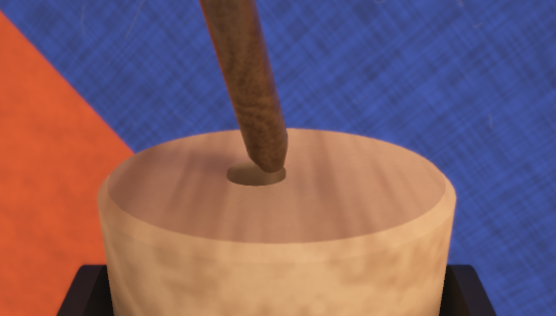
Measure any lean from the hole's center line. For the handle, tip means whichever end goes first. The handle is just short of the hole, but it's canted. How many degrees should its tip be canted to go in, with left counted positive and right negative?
+12.1°
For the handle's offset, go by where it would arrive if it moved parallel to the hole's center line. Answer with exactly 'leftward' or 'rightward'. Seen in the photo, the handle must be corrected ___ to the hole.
leftward
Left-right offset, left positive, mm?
-3 mm
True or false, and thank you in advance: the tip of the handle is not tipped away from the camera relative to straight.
False
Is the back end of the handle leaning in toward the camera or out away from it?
toward
